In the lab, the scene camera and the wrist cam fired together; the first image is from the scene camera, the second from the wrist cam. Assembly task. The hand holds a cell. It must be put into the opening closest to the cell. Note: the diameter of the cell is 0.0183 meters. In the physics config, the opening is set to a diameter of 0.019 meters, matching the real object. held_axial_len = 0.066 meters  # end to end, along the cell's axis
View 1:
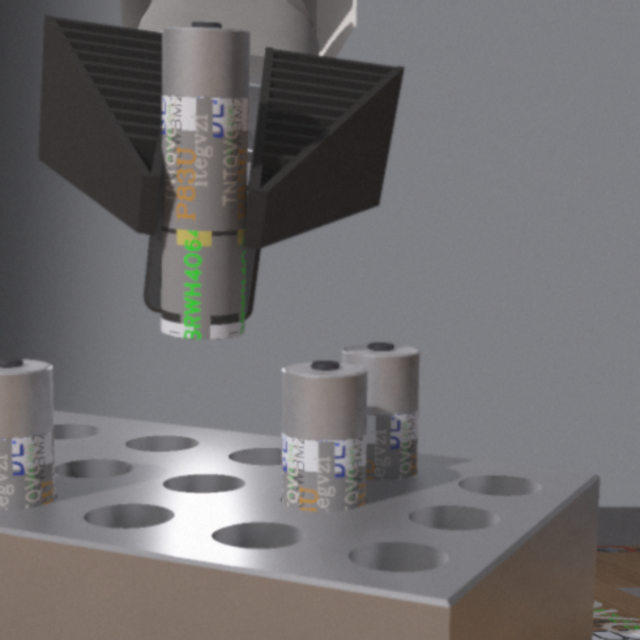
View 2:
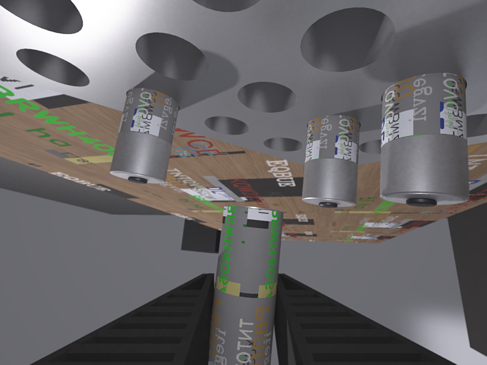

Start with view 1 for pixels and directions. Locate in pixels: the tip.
[203, 332]

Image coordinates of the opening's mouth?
[204, 483]

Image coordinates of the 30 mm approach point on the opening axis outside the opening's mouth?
[203, 353]

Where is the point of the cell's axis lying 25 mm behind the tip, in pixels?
[204, 219]

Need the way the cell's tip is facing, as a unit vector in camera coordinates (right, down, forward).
[-0.03, 0.97, 0.24]

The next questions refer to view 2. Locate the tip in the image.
[253, 208]

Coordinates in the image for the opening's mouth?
[266, 98]

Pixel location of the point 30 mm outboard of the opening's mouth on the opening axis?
[256, 190]

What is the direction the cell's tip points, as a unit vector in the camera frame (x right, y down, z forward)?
[0.11, -0.99, 0.13]

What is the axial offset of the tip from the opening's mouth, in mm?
35

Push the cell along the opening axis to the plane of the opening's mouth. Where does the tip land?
[266, 103]

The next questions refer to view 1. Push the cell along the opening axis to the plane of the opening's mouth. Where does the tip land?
[203, 486]

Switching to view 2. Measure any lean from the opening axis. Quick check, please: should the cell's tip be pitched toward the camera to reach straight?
No

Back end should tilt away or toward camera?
toward

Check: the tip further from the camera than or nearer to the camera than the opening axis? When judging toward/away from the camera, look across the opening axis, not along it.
Further

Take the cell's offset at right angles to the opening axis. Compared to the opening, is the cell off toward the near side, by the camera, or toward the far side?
Toward the far side, 3 mm.

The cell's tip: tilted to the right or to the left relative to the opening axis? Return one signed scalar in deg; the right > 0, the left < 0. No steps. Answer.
-1

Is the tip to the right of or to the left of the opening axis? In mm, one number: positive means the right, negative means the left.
0

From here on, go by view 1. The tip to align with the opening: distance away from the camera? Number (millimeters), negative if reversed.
3

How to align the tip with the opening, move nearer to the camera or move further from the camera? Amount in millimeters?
3 mm further
